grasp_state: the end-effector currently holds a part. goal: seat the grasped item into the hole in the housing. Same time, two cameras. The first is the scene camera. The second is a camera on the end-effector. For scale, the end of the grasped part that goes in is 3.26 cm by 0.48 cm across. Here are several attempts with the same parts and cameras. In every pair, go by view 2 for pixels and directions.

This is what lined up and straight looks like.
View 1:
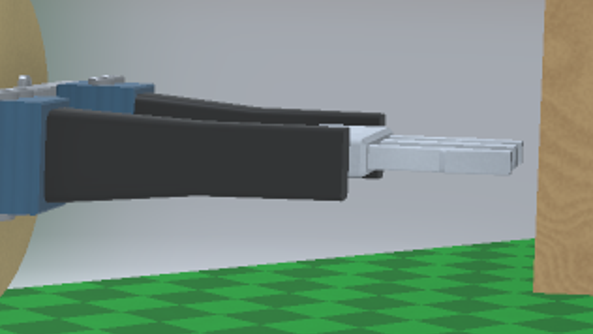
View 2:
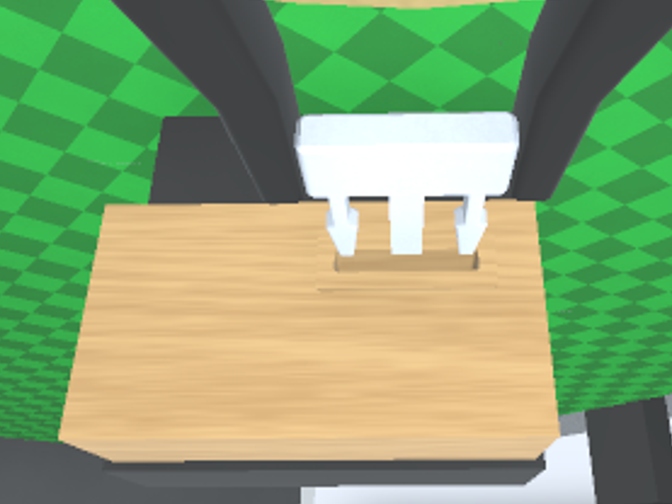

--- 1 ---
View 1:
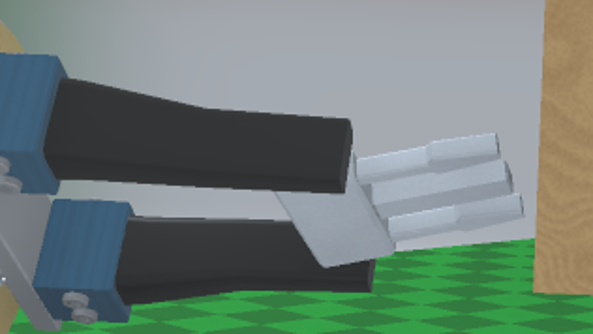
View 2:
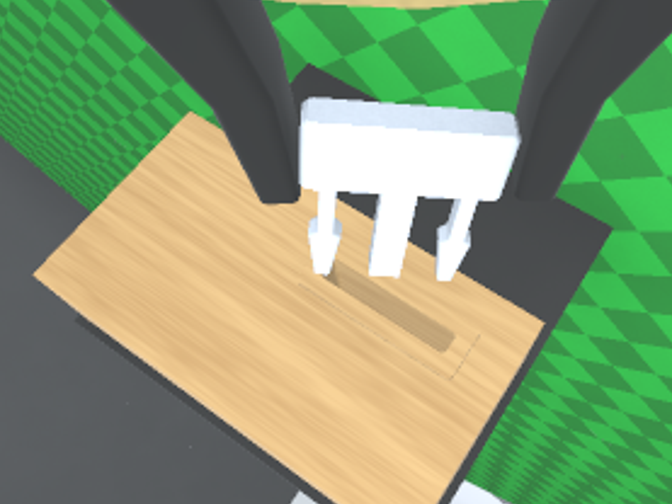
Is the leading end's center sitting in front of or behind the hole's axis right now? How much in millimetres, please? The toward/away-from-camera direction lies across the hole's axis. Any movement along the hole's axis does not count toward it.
4.9 mm behind
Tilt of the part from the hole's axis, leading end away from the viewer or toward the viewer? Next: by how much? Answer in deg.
10° toward
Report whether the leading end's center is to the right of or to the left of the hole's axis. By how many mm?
0.3 mm left
